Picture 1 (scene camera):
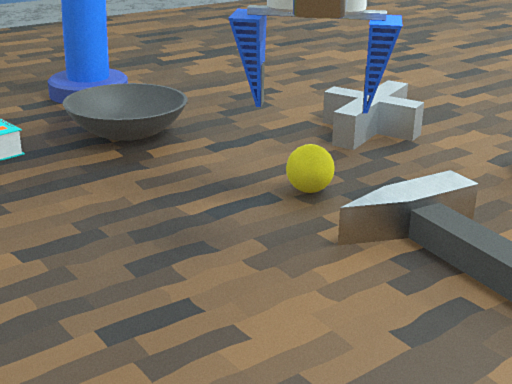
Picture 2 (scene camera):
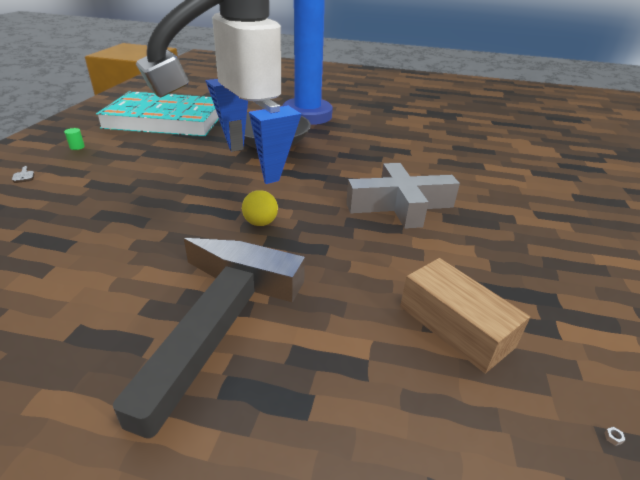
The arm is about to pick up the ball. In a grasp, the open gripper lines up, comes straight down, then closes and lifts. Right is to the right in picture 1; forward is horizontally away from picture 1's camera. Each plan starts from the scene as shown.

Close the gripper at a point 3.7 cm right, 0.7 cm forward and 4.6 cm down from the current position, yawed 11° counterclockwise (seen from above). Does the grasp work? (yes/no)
no

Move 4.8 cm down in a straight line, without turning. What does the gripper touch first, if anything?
Nothing

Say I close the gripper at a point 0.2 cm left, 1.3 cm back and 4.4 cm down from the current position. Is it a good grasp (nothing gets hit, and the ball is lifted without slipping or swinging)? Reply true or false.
false

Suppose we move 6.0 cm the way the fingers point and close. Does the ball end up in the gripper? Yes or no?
Yes

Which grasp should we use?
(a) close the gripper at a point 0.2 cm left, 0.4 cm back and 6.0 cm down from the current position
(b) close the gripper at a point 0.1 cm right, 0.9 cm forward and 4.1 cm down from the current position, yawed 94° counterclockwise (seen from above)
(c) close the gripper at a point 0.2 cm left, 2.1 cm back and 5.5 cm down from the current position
(a)

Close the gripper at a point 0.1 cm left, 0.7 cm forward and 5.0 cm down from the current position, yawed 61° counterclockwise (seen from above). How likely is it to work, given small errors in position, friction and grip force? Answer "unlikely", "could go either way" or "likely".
likely
